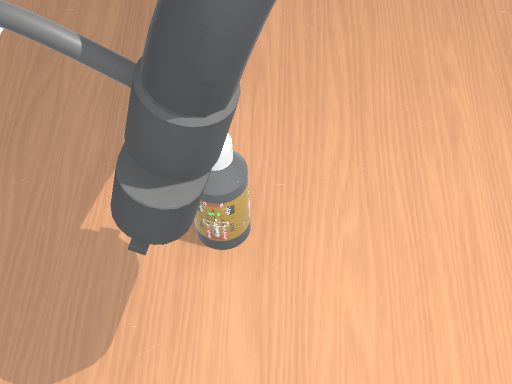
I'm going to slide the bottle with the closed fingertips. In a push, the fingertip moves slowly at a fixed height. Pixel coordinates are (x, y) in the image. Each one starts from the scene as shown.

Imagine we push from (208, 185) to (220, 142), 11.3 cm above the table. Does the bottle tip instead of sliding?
Yes

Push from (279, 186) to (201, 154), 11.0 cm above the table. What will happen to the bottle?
It starts to tip over.
